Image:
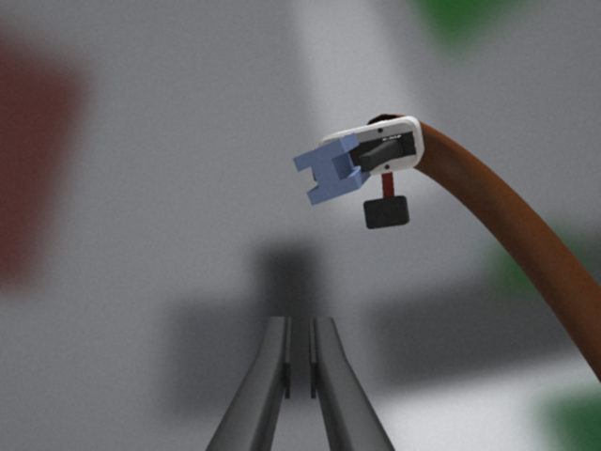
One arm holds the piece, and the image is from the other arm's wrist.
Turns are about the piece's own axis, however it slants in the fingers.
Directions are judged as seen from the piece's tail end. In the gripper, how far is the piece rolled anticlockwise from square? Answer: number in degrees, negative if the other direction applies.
-10
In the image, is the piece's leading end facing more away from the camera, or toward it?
Toward
